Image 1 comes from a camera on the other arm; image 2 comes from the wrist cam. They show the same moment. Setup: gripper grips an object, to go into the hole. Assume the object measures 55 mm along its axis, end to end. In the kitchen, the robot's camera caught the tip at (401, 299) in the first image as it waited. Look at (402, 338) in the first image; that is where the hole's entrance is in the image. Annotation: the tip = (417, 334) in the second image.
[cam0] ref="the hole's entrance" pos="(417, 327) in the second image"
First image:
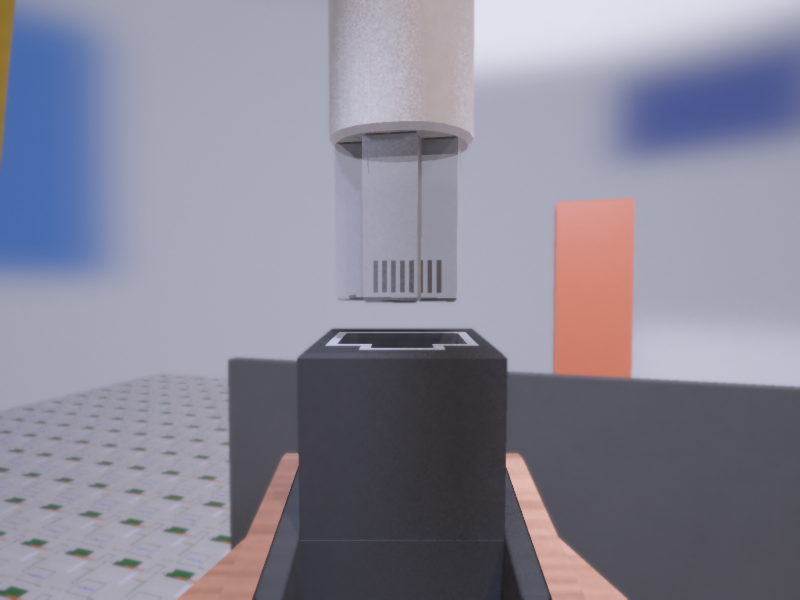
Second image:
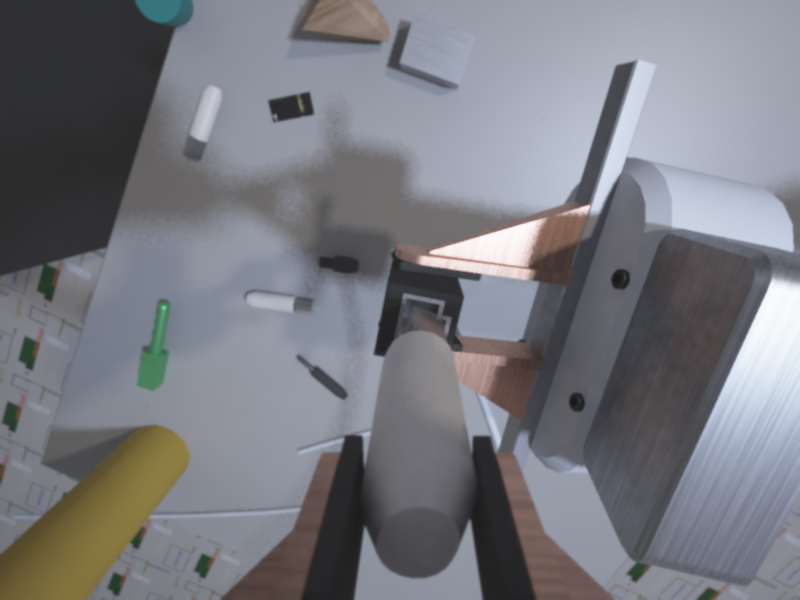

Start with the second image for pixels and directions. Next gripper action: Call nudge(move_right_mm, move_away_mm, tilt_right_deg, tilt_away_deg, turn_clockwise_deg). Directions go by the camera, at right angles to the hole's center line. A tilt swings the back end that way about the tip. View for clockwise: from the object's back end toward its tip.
nudge(0.0, -0.1, 0, 0, -11)
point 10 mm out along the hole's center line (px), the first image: (402, 239)
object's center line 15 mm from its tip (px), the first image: (401, 148)
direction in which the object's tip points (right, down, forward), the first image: [0.00, 1.00, 0.07]
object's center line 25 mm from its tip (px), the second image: (417, 392)
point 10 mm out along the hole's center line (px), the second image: (417, 345)
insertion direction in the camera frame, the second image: [0.03, -0.30, 0.95]
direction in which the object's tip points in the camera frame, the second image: [0.03, -0.30, 0.95]
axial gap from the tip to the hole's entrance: 4.0 mm
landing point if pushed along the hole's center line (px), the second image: (417, 327)
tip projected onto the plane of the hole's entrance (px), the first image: (401, 338)
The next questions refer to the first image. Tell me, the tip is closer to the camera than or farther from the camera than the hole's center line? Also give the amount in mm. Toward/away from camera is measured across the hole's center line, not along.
0.0 mm
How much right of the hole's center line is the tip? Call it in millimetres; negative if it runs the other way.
-0.1
